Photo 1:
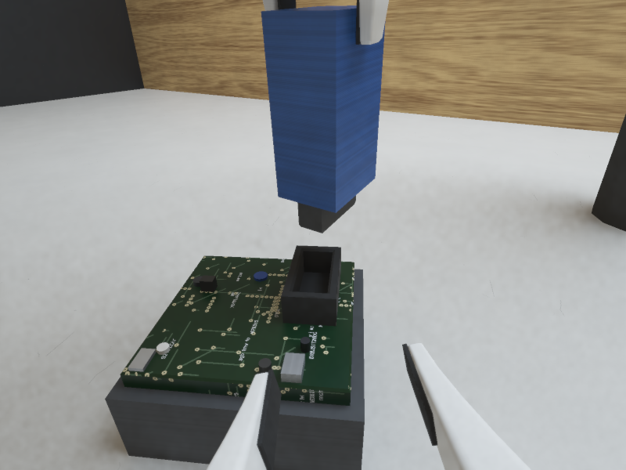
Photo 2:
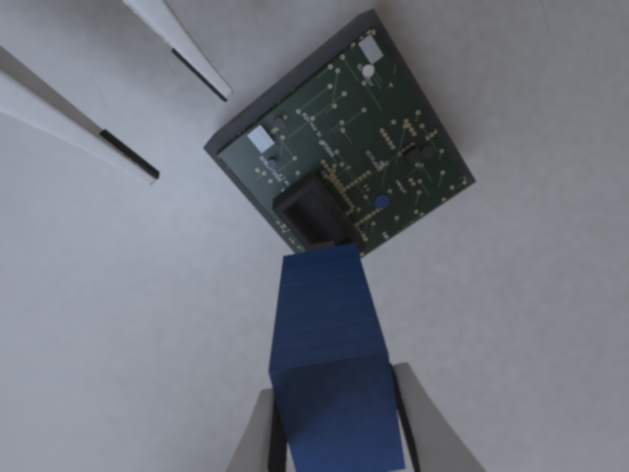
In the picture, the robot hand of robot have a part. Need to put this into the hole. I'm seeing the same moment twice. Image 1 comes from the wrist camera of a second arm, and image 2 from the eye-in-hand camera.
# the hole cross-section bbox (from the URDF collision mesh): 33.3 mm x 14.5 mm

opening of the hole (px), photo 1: (314,268)
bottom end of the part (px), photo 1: (328,214)
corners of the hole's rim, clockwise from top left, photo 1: (303,249), (332,250), (327,291), (292,290)
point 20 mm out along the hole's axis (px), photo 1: (313,228)
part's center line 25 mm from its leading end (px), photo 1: (328,160)
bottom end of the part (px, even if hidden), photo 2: (326,275)
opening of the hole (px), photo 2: (320,229)
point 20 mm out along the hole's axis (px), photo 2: (324,249)
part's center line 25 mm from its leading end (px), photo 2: (329,307)
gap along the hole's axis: 23 mm
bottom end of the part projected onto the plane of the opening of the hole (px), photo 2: (321,250)
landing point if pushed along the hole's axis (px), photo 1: (328,259)
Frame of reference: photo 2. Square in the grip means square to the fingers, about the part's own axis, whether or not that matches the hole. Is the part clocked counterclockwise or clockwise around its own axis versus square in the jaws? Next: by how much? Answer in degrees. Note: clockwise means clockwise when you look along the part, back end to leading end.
2 degrees clockwise
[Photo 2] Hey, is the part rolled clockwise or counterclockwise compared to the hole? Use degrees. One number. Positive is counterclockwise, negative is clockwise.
-26
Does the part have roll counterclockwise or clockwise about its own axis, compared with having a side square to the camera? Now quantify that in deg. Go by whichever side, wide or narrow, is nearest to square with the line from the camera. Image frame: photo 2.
5 degrees counterclockwise
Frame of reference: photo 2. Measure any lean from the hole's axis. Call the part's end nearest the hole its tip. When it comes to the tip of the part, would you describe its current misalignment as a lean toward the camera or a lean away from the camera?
Away
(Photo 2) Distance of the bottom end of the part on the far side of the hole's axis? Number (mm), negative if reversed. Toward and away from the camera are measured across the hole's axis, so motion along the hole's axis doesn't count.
10
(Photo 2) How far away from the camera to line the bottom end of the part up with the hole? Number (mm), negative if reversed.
-10
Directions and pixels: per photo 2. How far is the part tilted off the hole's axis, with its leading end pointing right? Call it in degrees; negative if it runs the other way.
2
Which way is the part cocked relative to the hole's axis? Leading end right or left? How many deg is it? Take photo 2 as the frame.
2 degrees right
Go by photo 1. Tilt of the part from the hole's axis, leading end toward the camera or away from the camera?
away
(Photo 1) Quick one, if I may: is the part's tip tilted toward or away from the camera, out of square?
Away
